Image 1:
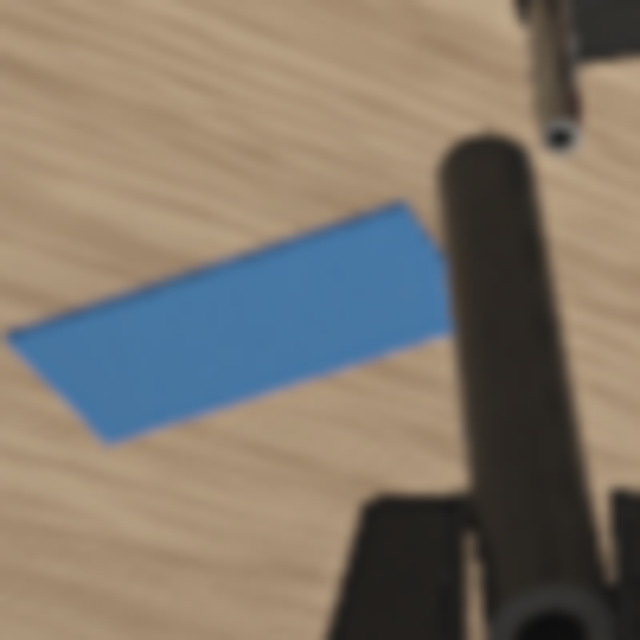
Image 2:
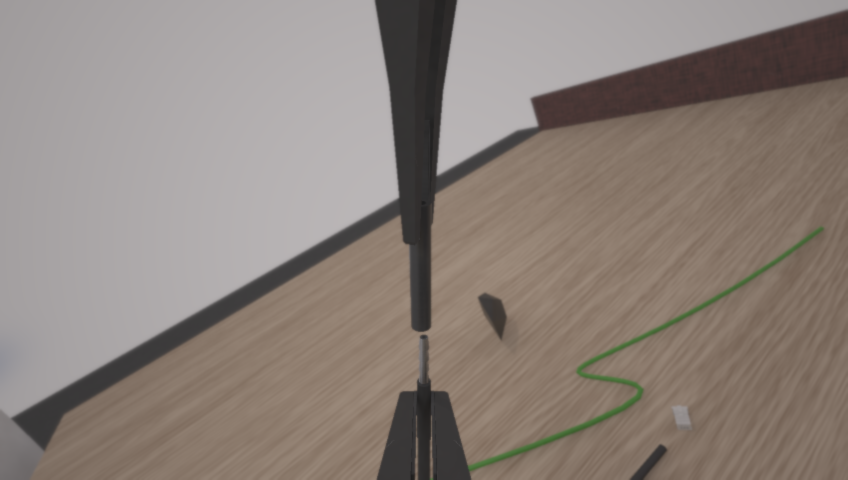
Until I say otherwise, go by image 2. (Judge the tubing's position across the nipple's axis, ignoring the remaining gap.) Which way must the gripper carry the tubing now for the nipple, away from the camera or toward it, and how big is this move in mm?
Toward the camera, 7 mm.

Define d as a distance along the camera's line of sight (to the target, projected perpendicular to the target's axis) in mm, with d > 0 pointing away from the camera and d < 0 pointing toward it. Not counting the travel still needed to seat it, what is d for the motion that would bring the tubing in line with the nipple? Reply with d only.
-7

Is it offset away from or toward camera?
Away

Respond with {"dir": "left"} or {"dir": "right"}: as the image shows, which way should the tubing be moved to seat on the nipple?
{"dir": "right"}

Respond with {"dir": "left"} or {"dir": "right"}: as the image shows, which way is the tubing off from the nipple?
{"dir": "left"}

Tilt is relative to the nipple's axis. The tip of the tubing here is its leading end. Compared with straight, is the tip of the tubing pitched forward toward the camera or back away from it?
The tip is pitched back away from the camera.

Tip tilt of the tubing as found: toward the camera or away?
As found, the tip is tilted 3° away from the camera.
